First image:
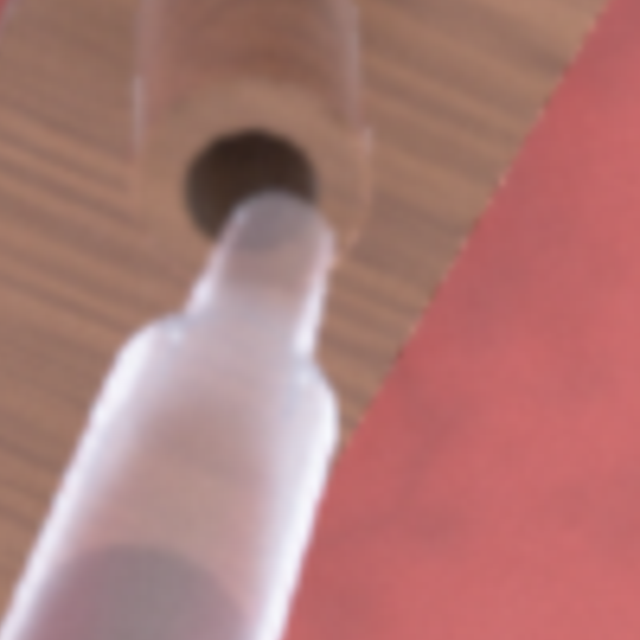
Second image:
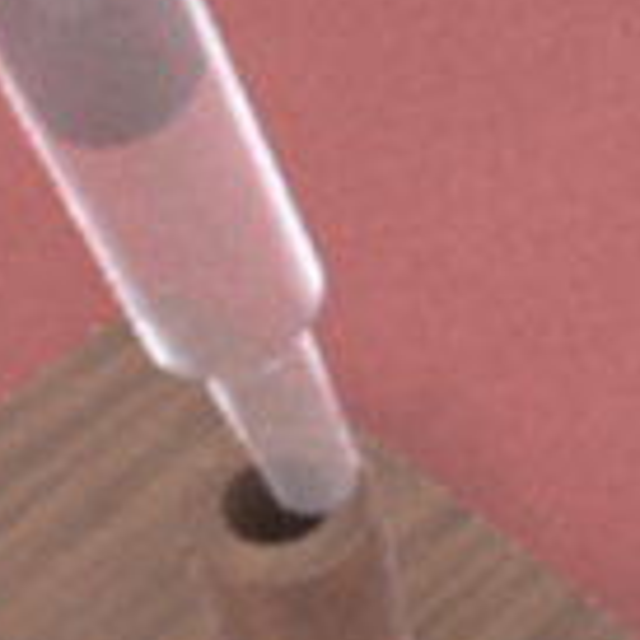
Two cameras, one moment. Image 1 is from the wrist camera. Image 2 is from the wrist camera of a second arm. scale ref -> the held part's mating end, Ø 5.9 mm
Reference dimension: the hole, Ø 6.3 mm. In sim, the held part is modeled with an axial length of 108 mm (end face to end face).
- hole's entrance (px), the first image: (251, 191)
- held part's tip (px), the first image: (279, 243)
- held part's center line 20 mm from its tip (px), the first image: (207, 449)
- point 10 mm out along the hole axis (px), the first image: (253, 294)
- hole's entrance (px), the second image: (277, 500)
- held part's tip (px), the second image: (316, 476)
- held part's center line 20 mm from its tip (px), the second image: (212, 266)
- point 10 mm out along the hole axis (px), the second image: (245, 380)
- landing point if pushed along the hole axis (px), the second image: (319, 490)
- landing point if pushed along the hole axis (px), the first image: (278, 231)
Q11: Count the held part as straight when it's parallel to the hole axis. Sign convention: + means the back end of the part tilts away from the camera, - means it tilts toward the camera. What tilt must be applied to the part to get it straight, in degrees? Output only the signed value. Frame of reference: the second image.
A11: +6
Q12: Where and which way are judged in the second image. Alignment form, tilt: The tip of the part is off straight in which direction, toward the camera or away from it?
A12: The tip is off straight by 6° away from the camera.
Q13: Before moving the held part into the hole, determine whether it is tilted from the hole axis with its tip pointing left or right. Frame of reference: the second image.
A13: right
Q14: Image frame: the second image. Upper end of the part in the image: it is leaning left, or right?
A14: left
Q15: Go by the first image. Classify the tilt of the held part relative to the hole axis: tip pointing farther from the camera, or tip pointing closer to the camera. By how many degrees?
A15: 3 degrees farther
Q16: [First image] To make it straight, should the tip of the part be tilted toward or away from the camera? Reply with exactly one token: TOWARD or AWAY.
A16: TOWARD
